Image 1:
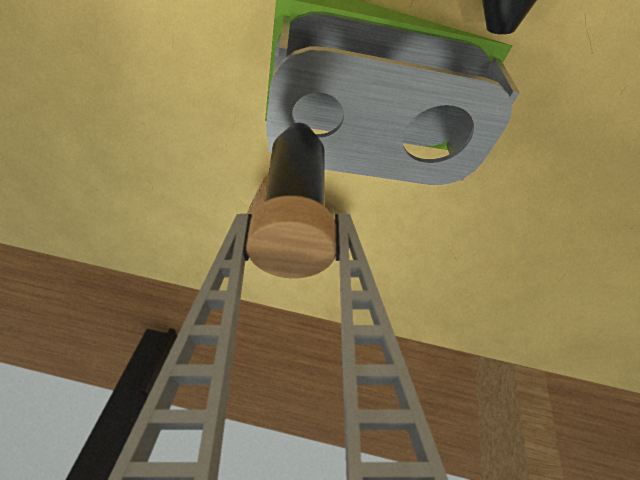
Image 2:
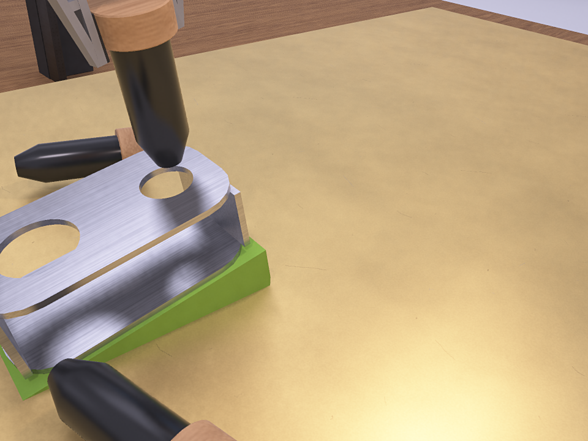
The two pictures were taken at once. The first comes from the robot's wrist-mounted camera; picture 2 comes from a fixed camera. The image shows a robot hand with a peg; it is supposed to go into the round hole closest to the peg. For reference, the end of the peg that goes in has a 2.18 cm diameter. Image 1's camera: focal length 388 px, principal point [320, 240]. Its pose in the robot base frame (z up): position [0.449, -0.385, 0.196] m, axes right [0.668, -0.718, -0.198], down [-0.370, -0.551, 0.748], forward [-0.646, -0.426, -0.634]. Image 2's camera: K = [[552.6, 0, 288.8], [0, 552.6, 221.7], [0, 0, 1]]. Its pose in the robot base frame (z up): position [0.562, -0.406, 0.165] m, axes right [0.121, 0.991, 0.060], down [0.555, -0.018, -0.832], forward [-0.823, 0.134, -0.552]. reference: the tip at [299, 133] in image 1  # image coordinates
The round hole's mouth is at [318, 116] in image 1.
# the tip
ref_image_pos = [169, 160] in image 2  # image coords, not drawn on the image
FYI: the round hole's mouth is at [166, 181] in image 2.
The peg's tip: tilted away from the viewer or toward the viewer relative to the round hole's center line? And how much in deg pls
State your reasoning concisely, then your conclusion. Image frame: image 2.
Tip at [169, 160]
50 mm back along its center line: [140, 46]
If it were straight, that would be at [136, 45]
The difference has a component of 2.0 px toward the viewer
At about 1.05 px/mm, that's 2.0 / 1.05 = 1.9 mm
Its rear end leans asin(1.9 / 50) = 2° that way, so its tip points away from the viewer
Answer: Away, 2 deg

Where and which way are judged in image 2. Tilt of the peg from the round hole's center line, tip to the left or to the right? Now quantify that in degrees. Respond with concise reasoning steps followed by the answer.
Tip at [169, 160]
50 mm back along its center line: [140, 46]
If it were straight, that would be at [136, 45]
The difference has a component of 3.8 px to the right
At about 2.82 px/mm, that's 3.8 / 2.82 = 1.3 mm
Its rear end leans asin(1.3 / 50) = 1° that way, so its tip points to the left
Answer: Left, 1 deg

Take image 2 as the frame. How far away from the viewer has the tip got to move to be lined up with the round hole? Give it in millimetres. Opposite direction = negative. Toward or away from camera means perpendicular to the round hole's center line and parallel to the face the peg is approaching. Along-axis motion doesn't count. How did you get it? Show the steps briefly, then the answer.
Image 2: tip at [169, 160], round hole at [166, 181]
Image 1: tip at [299, 133], round hole at [318, 116]
Let g be the gap along the axis, d the offset away from image 2's camera, and s the offset to the right in image 2
s ≈ 3.6 mm
In image 2 it looks 8.4 mm out along the axis: 0.83 g + 0.56 d - 0.01 s = 8.4
In image 1 it looks -8.0 mm across the axis (right is positive): -0.51 d - 0.86 s = -8.0
Solving: g = 3.7 mm, d = 9.6 mm
Answer: -9.6
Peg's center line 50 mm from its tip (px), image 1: [293, 216]
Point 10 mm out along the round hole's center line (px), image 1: [317, 130]
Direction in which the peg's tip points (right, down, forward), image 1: [0.01, -0.76, 0.65]
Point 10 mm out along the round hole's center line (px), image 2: [160, 161]
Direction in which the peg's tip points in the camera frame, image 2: [0.06, 0.74, 0.67]
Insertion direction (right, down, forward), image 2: [0.10, 0.75, 0.65]
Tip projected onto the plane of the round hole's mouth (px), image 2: [171, 167]
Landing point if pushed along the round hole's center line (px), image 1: [299, 128]
